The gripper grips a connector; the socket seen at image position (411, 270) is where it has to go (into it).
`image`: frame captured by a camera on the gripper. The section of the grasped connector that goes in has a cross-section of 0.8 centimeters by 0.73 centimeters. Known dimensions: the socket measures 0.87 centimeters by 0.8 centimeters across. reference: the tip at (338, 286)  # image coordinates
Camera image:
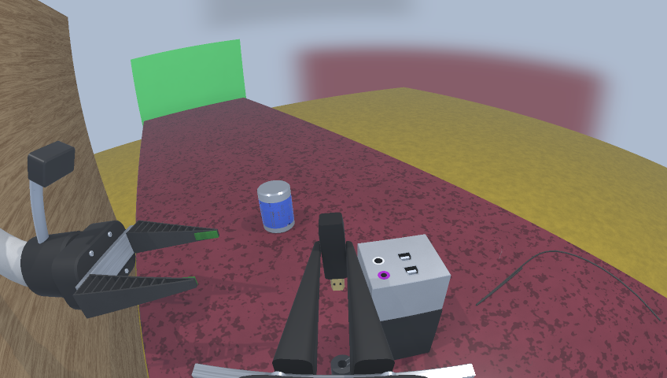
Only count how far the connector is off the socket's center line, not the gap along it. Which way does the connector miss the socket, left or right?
left

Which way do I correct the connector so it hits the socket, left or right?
right

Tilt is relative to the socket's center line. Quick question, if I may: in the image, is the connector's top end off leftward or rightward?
It is off 2.4° leftward.

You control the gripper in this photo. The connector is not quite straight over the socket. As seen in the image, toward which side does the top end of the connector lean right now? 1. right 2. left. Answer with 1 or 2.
2

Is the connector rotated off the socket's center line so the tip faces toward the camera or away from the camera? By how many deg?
0.5° away

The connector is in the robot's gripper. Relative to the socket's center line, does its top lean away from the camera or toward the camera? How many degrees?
0.5° toward

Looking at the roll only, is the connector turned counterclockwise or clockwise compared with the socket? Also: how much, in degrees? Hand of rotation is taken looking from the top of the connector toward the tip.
Hard to tell from this view: somewhere between 17.0° clockwise and 13.0° counterclockwise. A closer look or another angle would help.

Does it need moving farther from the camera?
Yes.

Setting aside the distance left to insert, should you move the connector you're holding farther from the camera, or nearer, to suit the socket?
Farther
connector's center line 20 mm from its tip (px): (335, 261)
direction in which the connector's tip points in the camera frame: [0.09, 0.88, 0.46]
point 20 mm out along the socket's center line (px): (415, 247)
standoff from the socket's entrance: 10 mm
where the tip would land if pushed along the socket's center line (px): (338, 297)
